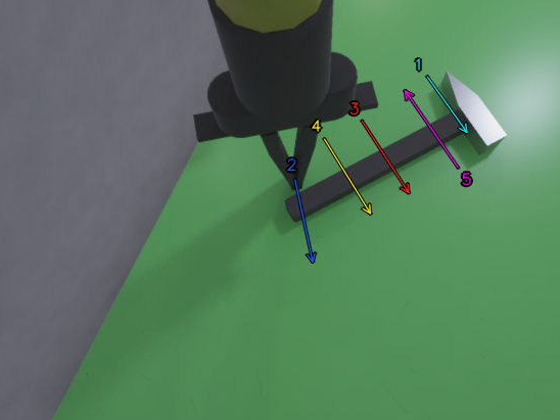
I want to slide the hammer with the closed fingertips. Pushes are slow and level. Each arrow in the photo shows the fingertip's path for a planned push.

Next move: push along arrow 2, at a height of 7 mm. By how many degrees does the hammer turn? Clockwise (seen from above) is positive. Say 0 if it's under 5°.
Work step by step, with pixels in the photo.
The push goes from (295, 179) to (312, 261).
In the photo, it goes mostly down.
The center of mass is at (460, 123).
The push's line passes left of the center of mass.
Pushing down, left of the center of mass, turns it counterclockwise.
Answer: -16
